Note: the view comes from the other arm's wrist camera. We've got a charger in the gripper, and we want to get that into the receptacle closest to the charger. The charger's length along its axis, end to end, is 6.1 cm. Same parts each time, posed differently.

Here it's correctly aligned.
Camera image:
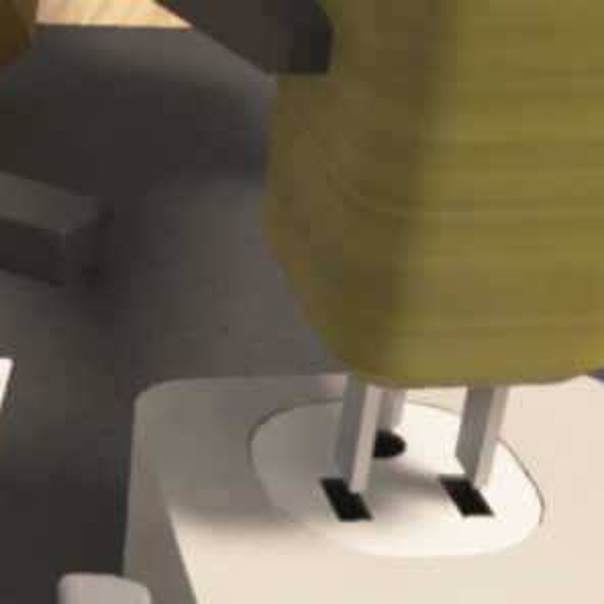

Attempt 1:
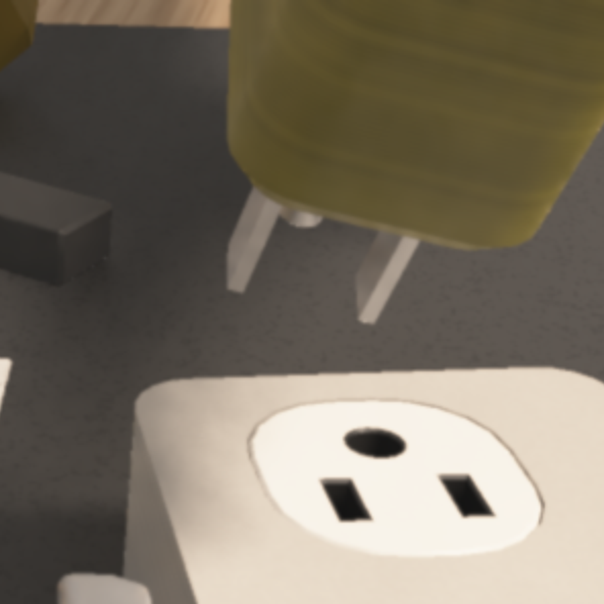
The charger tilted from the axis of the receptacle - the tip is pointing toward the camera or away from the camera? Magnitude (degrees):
13° away
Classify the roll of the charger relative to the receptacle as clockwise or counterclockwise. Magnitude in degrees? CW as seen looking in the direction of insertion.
9° clockwise
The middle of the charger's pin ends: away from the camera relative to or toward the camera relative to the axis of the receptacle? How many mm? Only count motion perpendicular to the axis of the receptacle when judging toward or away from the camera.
6 mm toward
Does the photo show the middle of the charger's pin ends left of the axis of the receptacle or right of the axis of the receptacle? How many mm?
12 mm left
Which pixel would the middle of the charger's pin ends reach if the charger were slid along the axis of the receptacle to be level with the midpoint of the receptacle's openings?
x=268, y=480

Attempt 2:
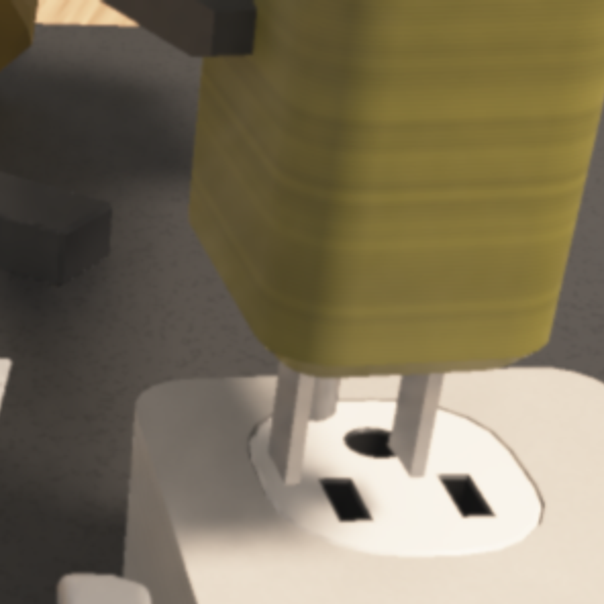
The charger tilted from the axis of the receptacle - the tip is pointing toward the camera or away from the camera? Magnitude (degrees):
0°
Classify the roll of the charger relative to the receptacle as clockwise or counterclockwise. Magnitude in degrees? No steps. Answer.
2° counterclockwise
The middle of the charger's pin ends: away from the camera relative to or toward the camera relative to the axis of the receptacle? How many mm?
5 mm toward
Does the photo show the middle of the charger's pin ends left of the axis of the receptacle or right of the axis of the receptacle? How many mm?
7 mm left
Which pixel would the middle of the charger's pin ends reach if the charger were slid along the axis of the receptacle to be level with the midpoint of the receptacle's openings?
x=322, y=484

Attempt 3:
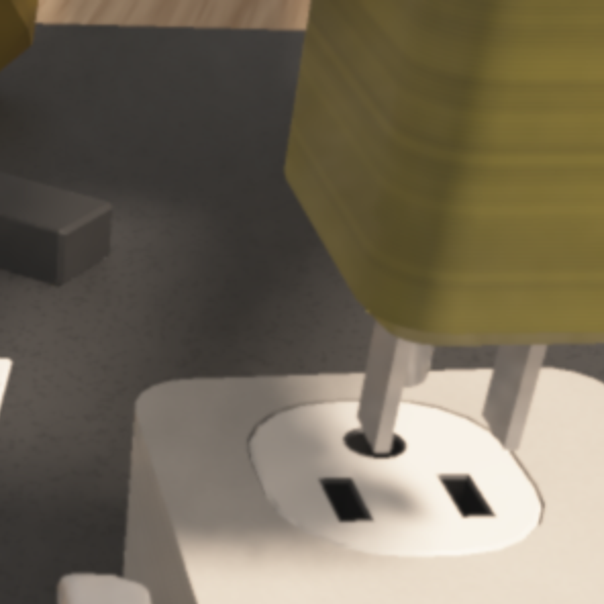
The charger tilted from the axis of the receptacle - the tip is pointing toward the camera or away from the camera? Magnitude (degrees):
2° away
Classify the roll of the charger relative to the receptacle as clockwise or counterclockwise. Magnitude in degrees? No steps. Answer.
0°
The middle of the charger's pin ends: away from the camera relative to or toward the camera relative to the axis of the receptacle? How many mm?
4 mm toward
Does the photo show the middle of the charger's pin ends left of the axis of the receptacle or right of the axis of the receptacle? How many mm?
2 mm right
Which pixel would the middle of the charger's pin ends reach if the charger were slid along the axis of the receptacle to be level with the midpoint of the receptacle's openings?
x=403, y=494

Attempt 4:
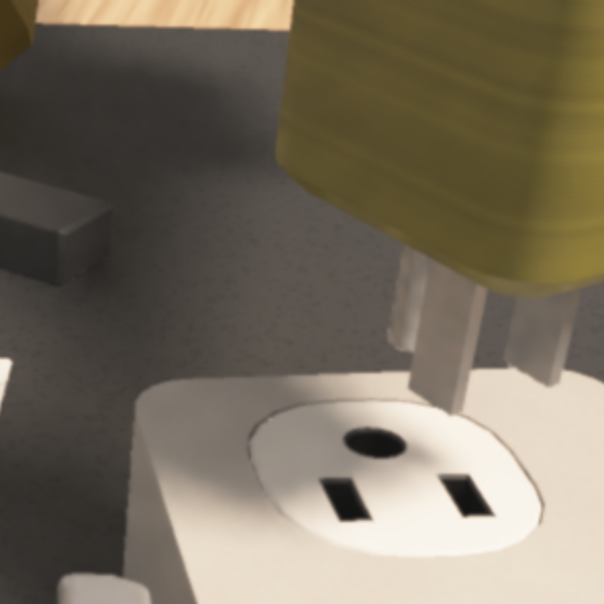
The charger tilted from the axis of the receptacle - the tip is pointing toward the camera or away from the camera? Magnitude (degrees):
0°
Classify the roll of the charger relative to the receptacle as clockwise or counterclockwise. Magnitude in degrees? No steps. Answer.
23° counterclockwise
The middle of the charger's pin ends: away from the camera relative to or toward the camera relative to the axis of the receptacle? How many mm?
2 mm away
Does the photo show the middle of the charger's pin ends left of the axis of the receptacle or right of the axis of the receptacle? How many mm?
4 mm right
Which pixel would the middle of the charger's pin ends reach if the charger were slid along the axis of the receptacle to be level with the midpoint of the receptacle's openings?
x=428, y=465
